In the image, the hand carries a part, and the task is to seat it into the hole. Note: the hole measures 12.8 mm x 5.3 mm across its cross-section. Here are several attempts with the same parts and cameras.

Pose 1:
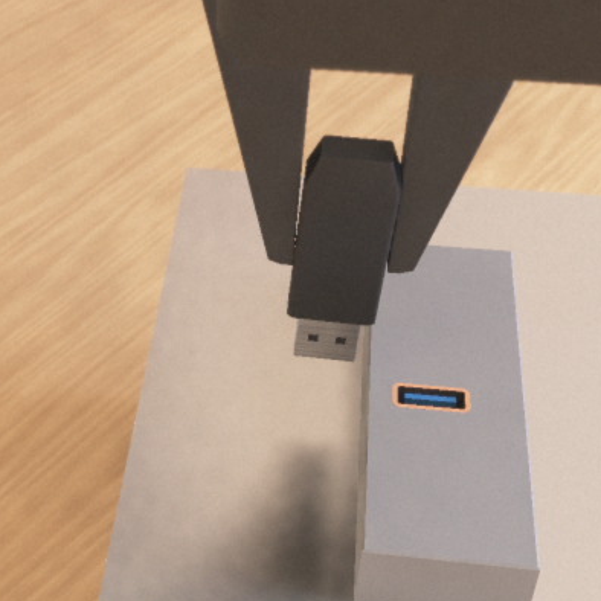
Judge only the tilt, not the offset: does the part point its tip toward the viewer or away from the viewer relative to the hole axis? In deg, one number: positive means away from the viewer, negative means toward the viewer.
6

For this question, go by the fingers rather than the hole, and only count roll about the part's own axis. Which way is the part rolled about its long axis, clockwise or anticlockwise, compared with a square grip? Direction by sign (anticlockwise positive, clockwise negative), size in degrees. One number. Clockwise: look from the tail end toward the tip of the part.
0

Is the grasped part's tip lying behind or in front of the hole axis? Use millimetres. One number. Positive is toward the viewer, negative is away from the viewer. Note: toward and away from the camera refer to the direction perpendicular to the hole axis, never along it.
-8

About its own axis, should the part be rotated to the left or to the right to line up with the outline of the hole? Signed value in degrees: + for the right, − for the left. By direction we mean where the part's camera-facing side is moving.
0

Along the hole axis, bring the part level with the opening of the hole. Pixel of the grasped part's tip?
(323, 354)

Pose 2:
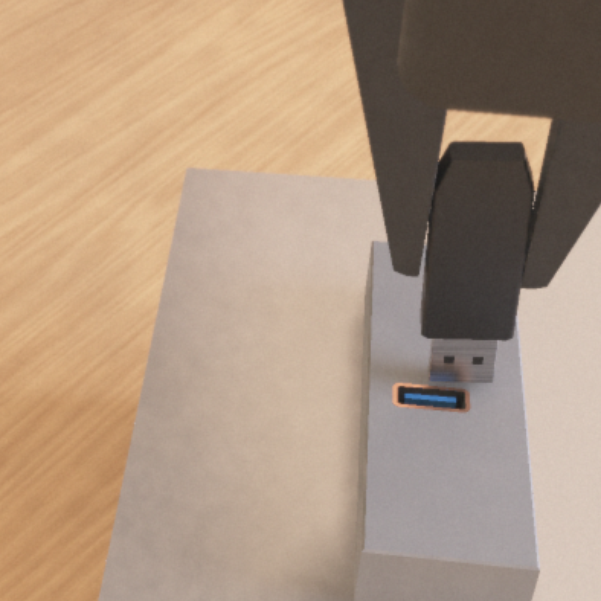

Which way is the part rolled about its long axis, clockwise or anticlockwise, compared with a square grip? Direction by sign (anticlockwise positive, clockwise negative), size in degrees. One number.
4

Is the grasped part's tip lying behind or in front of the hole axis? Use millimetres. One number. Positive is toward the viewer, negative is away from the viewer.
-7

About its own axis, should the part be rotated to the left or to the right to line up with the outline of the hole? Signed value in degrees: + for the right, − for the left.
-1

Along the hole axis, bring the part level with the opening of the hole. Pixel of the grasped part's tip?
(459, 379)
